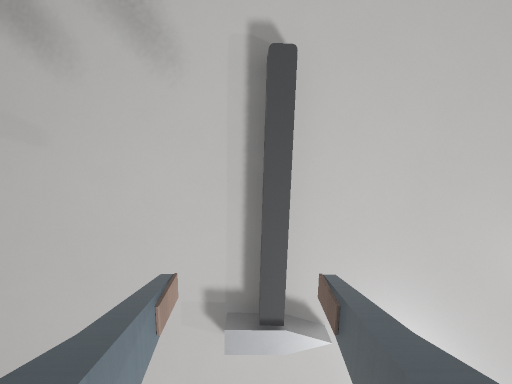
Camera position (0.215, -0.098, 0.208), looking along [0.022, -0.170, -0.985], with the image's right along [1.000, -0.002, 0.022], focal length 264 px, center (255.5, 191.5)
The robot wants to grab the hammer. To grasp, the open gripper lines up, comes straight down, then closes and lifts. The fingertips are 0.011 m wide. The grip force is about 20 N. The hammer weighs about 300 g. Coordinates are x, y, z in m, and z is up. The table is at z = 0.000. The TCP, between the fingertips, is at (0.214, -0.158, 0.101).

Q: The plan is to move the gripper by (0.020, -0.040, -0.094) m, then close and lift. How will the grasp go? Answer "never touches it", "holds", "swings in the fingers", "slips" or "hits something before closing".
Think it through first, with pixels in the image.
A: Open fingertips: (236, 270) and (311, 270)
Their height above the table: 0.007 m
Way in: clear.
The fingers overlap it by 0.009 m from their tips.
Width at the pads: 0.019 m
Once gripped, the pads press on it head-on.
Weight: about 300 g
Center of mass: (268, 315), 0.038 m horizontally from the middle of where it's gripped
The pads can hold that.
Answer: holds

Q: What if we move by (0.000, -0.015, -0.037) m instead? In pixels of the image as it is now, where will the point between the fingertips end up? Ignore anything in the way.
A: (249, 276)

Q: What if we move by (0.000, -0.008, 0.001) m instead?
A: (247, 301)

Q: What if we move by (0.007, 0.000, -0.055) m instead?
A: (260, 240)

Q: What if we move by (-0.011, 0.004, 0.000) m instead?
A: (222, 277)

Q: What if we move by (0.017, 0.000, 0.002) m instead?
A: (287, 287)

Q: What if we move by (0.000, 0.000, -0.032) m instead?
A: (248, 255)

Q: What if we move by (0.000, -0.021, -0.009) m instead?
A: (249, 315)

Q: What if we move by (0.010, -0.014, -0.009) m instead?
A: (269, 301)
